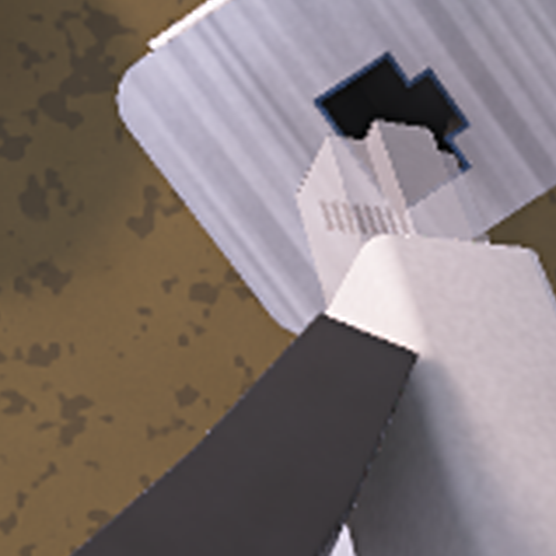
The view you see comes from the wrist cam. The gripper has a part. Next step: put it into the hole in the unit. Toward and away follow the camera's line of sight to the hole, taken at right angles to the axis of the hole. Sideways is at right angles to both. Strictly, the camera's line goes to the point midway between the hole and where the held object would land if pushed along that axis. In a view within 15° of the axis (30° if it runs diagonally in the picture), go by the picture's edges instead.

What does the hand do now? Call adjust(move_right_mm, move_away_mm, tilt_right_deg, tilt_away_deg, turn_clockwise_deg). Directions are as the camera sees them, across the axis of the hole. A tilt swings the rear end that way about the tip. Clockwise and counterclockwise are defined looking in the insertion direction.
adjust(0.0, -0.2, -29, -18, 33)
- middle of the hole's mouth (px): [392, 134]
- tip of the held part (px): [375, 172]
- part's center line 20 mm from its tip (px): [437, 351]
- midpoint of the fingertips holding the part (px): [503, 512]
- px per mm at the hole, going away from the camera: 10.6
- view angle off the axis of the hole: 17°
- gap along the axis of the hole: 11.2 mm
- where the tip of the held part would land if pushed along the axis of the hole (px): [391, 136]
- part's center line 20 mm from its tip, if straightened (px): [337, 254]
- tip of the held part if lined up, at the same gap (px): [376, 169]
